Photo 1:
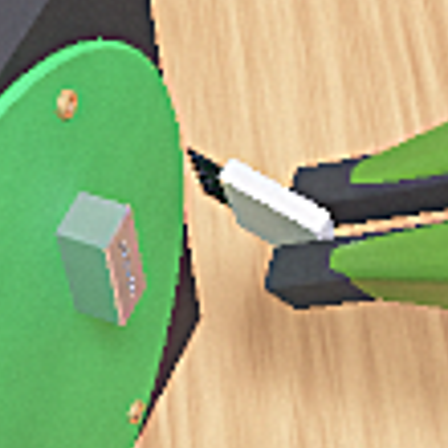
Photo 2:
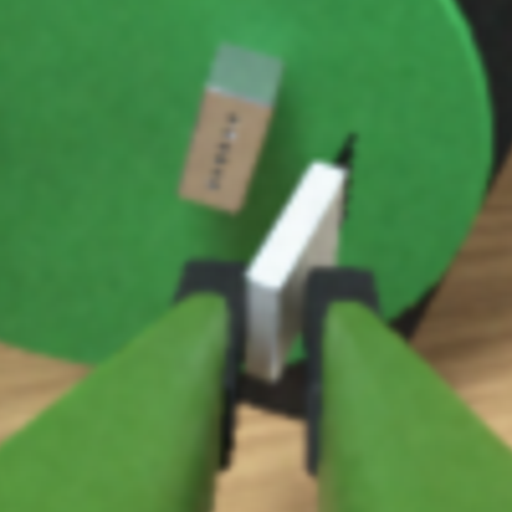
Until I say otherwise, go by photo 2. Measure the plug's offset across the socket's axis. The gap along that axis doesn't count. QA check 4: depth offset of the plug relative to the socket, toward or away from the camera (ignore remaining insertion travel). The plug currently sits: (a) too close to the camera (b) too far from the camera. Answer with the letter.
a
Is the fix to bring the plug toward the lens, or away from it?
Away from the lens, 7.6 mm.
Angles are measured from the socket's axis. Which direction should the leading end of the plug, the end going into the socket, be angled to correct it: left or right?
left
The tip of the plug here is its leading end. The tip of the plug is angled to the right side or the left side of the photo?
It is angled to the right side.
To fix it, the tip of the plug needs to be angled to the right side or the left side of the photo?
It needs to be angled to the left side.
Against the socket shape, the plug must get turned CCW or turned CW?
CW
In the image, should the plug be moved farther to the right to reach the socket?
No
